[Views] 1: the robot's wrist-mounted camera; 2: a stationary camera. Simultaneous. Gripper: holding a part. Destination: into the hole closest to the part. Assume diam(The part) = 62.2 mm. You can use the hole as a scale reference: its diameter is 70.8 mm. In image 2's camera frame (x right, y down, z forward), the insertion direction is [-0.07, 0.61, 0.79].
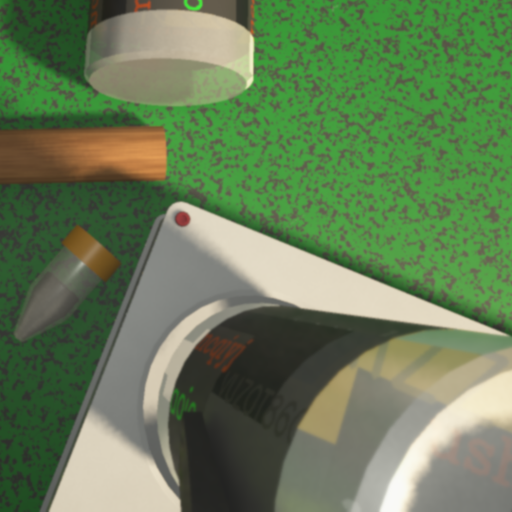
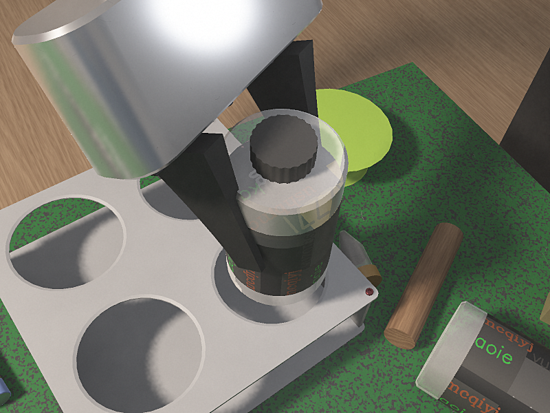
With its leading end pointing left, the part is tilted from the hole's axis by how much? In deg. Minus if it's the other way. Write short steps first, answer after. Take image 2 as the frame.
Leading end at (277, 260)
50 mm back along its center line: (279, 218)
If it were straight, that would be at (284, 211)
The difference has a component of 3.5 px left
At about 1.82 px/mm, that's 3.5 / 1.82 = 1.9 mm
Its rear end leans asin(1.9 / 50) = 2° that way, so its leading end points right
So: -2
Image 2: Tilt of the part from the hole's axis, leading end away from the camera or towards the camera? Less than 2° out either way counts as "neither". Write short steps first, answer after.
If it were straight, the part would be seen about 33° from end-on
It's seen about 27° from end-on
Its rear end leans 33 - 27 = 6° towards the camera, so its leading end points away from the camera
So: away
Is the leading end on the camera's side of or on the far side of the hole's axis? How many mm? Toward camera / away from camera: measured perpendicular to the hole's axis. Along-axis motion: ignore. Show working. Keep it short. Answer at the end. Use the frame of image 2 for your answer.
Image 2: leading end at (277, 260), hole at (270, 272)
Image 1: leading end at (261, 413), hole at (257, 412)
Let g be the gap along the axis, d the offset away from image 2's camera, and s the offset to the right in image 2
s ≈ 3.5 mm
In image 2 it looks 8.1 mm out along the axis: 0.52 g + 0.85 d - 0.01 s = 8.1
In image 1 it looks -0.6 mm across the axis (down is positive): 0.91 d - 0.41 s = -0.6
Solving: g = 14.1 mm, d = 0.9 mm
So: far side, 0.9 mm
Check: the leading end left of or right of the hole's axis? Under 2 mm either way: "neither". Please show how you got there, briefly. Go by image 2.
Leading end at (277, 260), hole at (270, 272)
Gap along the axis ≈ 14.0 mm
Pushed straight in, it lands at (275, 272)
Its miss has a component of 5.5 px right
Scale that way ≈ 1.58 px/mm
Offset = 5.5 / 1.58 = 3.5 mm
So: right
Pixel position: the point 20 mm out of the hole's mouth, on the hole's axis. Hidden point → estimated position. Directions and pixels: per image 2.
(272, 255)
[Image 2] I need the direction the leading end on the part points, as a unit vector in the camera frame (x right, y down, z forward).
[-0.02, 0.53, 0.85]
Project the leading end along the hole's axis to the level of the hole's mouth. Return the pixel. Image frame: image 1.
(249, 403)
